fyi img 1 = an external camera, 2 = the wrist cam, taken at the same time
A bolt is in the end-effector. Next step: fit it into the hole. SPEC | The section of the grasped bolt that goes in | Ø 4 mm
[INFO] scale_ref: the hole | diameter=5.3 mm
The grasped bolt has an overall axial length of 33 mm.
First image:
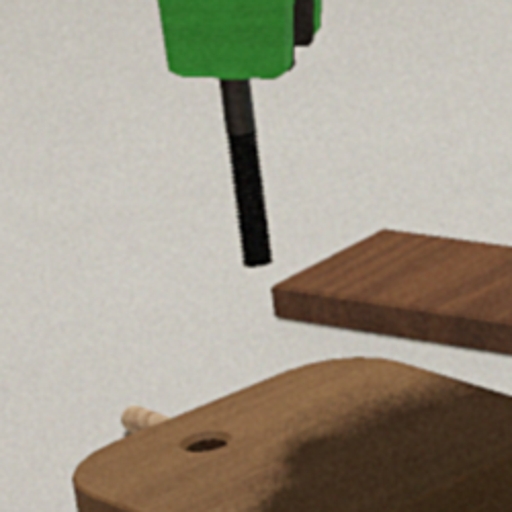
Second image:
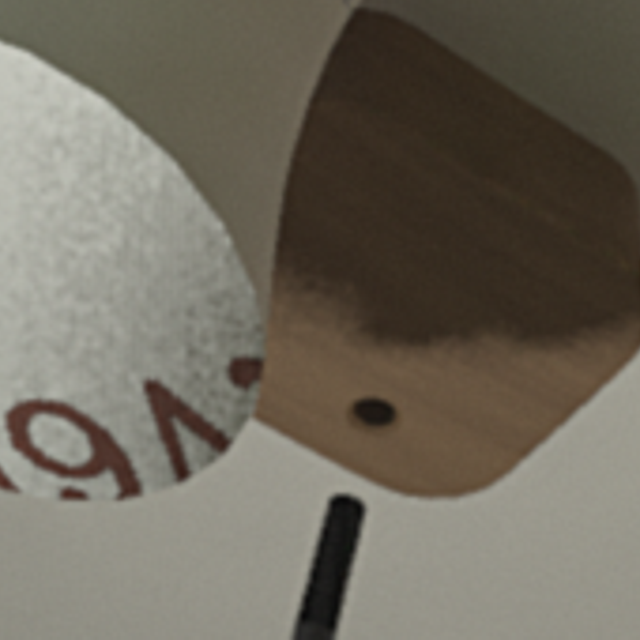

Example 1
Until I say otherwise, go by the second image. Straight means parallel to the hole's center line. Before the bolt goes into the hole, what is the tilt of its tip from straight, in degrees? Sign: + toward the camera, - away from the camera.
+1.8°
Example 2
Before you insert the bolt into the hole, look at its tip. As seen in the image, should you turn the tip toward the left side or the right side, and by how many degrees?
The left side, 3.7 degrees
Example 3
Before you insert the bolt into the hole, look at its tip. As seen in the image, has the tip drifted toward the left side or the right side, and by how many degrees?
The right side, 3.7 degrees
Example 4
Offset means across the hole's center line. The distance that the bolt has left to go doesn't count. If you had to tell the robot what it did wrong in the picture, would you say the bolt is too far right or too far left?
I'd say it's too far left.
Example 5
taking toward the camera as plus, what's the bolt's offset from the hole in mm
+10.0 mm
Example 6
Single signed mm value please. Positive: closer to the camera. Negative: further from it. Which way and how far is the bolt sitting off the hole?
10.0
